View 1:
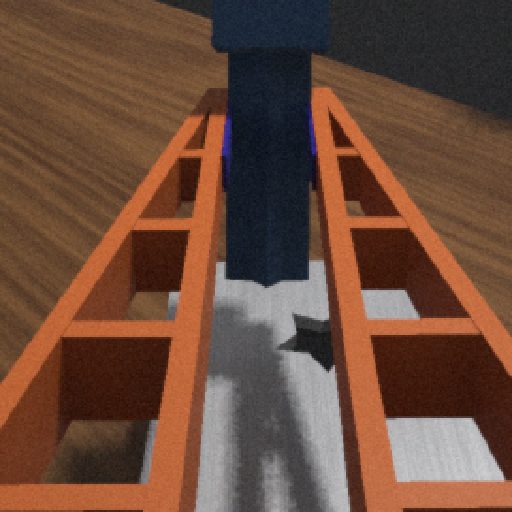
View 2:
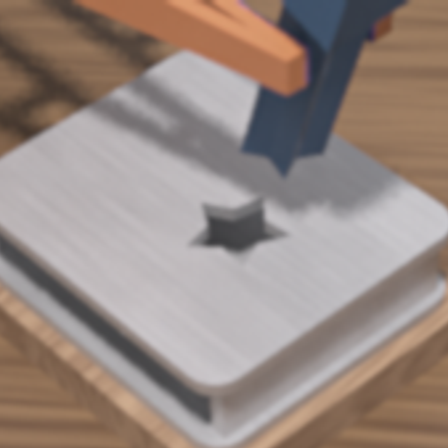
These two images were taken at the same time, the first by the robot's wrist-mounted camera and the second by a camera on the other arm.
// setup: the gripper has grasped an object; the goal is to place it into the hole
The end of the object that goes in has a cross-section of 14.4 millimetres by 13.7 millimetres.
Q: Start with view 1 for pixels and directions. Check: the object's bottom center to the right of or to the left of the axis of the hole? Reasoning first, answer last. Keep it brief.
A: Bottom at [266, 276], hole at [324, 338]
Gap along the axis ≈ 12.9 mm
Pushed straight in, it lands at [267, 338]
Its miss has a component of 56.9 px to the left
Scale that way ≈ 5.57 px/mm
Offset = 56.9 / 5.57 = 10.2 mm
Answer: left
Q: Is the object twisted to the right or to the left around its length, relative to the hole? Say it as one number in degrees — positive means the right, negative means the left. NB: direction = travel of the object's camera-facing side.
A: -1
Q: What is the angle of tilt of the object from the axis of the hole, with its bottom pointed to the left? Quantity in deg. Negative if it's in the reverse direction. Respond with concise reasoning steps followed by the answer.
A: Bottom at [266, 276]
30 mm back along its center line: [269, 105]
If it were straight, that would be at [265, 118]
The difference has a component of 2.0 px to the right
At about 5.93 px/mm, that's 2.0 / 5.93 = 0.3 mm
Its upper end leans asin(0.3 / 30) = 1° that way, so its bottom points to the left
Answer: 1
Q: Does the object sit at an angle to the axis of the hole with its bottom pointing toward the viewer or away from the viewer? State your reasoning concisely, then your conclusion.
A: If it were straight, the object would be seen about 57° from end-on
It's seen about 76° from end-on
Its upper end leans 76 - 57 = 19° away from the viewer, so its bottom points toward the viewer
Answer: toward
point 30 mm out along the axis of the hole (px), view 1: [326, 188]
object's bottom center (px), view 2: [280, 141]
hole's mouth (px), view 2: [237, 229]
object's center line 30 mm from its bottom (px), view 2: [319, 22]
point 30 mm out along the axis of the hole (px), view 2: [231, 84]
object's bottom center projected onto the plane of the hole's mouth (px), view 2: [281, 201]
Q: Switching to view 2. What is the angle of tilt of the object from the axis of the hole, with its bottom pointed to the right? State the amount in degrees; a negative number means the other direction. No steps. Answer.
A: -11
